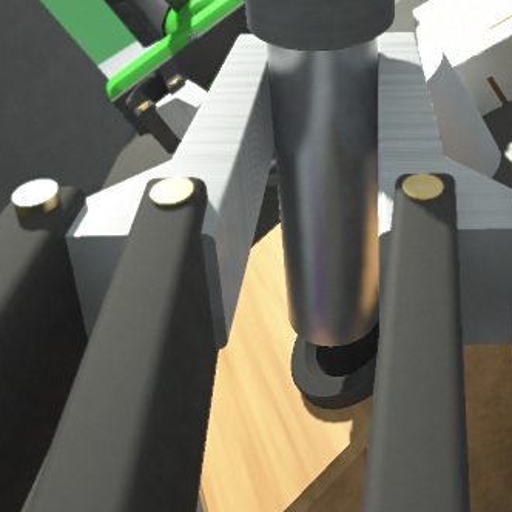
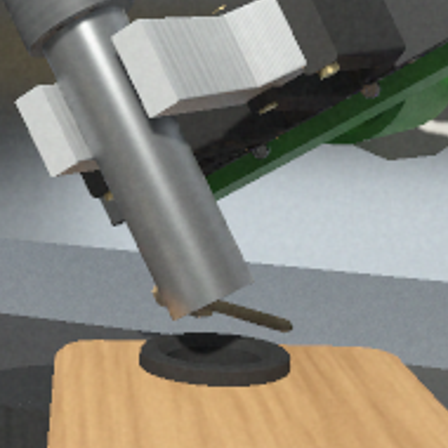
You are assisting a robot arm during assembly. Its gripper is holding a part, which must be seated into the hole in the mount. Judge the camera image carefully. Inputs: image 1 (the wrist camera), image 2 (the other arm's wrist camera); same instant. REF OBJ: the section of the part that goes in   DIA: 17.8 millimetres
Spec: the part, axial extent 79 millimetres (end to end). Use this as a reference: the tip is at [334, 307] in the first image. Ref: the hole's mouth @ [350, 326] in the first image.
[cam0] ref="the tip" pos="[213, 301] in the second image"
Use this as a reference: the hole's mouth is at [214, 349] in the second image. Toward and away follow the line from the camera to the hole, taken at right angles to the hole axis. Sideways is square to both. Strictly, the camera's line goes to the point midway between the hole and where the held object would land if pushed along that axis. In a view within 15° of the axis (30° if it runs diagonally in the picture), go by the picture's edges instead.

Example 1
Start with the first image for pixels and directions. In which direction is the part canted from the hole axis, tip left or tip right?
left
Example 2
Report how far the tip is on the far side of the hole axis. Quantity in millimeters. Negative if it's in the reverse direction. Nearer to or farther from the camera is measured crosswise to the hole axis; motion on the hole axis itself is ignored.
-4.2
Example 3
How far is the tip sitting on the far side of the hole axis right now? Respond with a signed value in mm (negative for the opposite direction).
-4.2
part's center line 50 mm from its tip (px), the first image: [324, 75]
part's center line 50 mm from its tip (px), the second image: [104, 74]
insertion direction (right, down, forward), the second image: [-0.02, 0.96, 0.29]
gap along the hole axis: 8.8 mm
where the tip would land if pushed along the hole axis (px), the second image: [211, 344]
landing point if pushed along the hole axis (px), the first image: [359, 336]
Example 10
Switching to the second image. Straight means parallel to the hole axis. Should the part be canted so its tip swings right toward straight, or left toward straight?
Left
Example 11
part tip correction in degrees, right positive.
-29
